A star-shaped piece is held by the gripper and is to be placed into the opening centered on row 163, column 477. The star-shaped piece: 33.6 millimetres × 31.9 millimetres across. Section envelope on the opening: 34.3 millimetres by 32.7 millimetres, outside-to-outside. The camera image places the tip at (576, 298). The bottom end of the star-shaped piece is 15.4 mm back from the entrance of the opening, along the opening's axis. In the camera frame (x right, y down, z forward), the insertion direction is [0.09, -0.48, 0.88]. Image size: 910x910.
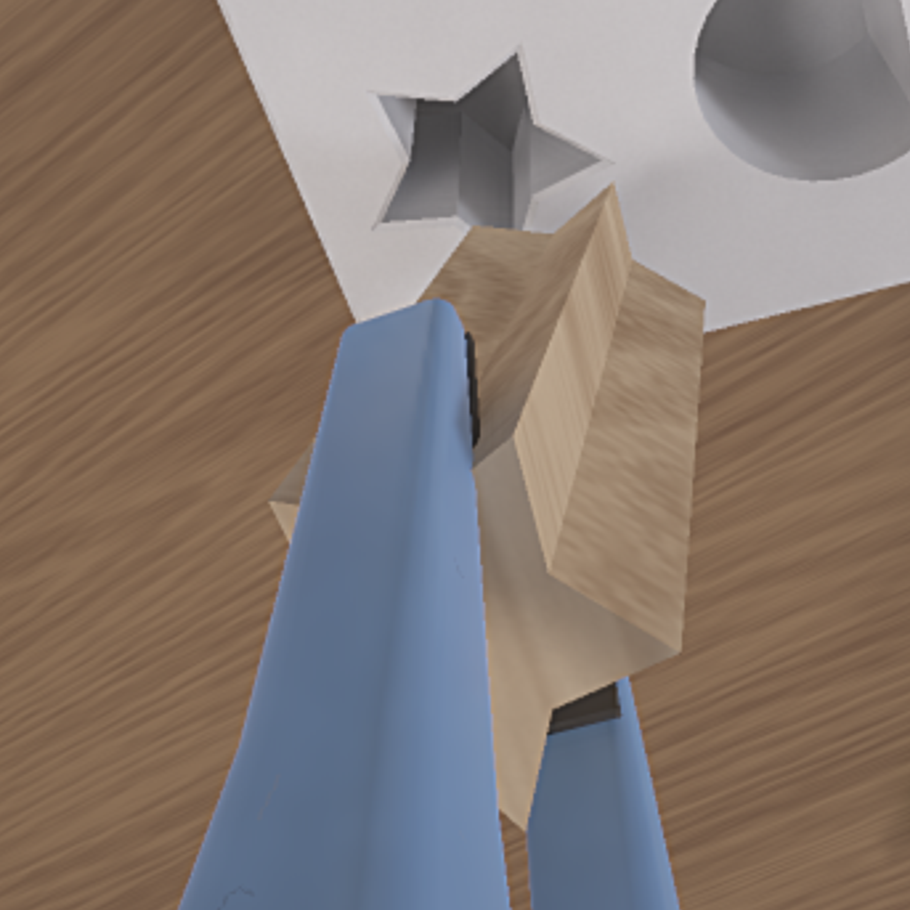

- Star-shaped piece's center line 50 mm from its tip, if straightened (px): (598, 539)
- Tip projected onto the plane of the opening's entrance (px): (571, 243)

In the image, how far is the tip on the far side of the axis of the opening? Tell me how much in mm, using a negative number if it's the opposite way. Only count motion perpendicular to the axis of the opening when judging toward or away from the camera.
+14.0
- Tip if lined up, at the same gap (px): (476, 214)

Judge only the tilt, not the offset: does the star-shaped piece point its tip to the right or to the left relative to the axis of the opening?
Right

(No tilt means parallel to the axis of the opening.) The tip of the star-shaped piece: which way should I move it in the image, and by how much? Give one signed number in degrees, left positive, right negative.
8°

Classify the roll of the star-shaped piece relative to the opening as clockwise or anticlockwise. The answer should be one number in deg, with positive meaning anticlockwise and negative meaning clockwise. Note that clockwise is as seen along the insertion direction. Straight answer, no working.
+3

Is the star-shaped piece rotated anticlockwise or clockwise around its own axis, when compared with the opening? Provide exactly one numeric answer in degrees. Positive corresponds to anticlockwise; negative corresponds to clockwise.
+3

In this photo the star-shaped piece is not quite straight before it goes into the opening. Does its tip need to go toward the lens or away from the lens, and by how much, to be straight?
Toward the lens, 16°

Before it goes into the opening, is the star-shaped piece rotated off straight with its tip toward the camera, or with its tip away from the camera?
It's rotated with its tip away from the camera.
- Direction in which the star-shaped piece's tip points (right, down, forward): [0.25, -0.21, 0.94]

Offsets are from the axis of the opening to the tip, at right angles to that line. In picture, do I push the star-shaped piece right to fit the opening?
No
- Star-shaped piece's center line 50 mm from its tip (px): (528, 426)
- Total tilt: 18°
